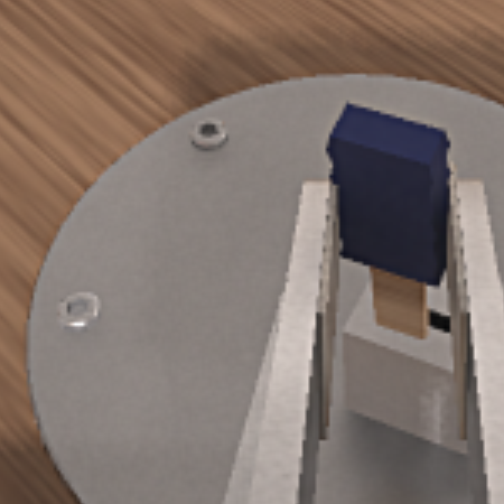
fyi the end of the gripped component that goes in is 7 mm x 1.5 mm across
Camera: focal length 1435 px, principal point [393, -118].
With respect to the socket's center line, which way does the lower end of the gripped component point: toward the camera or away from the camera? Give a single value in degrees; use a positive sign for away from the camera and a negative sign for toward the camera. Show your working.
If it were straight, the gripped component would be seen about 37° from end-on
It's seen about 32° from end-on
Its top leans 37 - 32 = 5° toward the camera, so its lower end points away from the camera
So: 5
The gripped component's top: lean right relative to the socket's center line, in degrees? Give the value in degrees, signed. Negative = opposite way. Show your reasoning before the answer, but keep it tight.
Lower end at [401, 327]
30 mm back along its center line: [390, 176]
If it were straight, that would be at [402, 160]
The difference has a component of 12.1 px left
At about 8.99 px/mm, that's 12.1 / 8.99 = 1.3 mm
Its top leans asin(1.3 / 30) = 2° that way, so its lower end points right
So: -2
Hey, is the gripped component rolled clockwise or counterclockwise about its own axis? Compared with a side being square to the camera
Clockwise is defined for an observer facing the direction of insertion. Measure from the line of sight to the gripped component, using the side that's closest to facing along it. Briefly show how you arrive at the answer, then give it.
Across its lower end, its midline runs from [376, 319] to [428, 336]
Square to the camera, that would run from [373, 330] to [430, 325]
So it's rolled about 26° clockwise
So: Clockwise
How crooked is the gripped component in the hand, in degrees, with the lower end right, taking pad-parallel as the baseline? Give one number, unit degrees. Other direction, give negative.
3
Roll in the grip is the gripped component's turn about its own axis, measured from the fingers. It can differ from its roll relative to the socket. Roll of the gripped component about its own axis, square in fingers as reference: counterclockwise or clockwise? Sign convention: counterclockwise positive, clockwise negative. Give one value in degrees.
-22
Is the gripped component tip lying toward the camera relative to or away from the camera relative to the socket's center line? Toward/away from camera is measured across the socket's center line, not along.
Toward
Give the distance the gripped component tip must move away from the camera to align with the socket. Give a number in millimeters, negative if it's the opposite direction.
4.0
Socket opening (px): [426, 316]
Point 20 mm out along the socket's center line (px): [428, 211]
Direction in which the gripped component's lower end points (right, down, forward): [0.05, 0.76, 0.65]
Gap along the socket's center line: 3.0 mm
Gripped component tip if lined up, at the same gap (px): [426, 301]
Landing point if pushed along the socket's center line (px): [401, 342]
